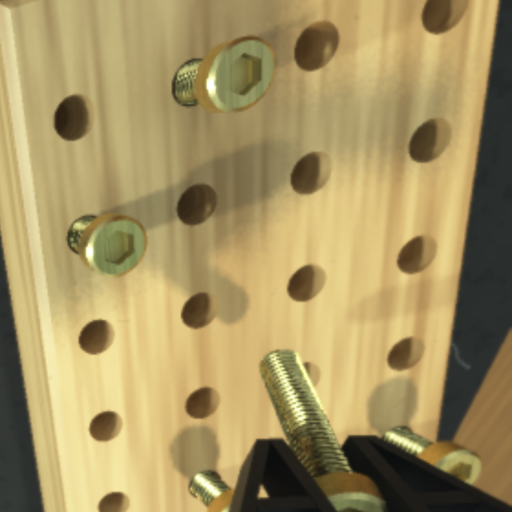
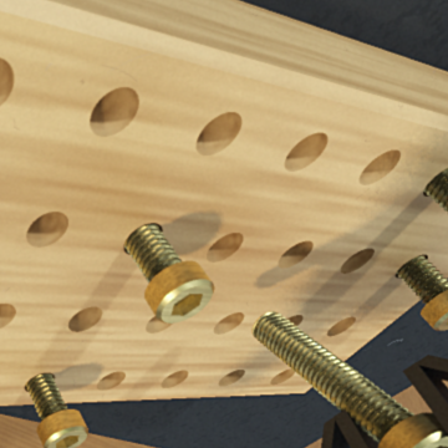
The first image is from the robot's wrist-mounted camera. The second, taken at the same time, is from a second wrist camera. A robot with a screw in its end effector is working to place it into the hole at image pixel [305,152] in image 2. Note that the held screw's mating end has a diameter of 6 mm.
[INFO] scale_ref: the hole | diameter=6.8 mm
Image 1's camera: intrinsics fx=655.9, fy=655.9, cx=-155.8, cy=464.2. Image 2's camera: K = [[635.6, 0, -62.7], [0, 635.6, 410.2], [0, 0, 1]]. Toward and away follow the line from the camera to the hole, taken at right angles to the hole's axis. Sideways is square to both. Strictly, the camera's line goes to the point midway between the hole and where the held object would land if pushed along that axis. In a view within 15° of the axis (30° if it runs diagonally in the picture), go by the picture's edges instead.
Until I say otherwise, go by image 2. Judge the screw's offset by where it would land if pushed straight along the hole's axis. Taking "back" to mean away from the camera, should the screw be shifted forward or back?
forward
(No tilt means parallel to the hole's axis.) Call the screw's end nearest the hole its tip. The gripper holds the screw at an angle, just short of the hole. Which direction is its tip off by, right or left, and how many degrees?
Left, 11.6 degrees
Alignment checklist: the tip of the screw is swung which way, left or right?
left
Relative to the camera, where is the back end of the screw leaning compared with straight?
Toward the camera
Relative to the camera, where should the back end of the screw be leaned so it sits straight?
Away from the camera
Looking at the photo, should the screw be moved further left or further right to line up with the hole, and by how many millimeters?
Further right, 20 mm
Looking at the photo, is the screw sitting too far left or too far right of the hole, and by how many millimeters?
Too far left, 20 mm
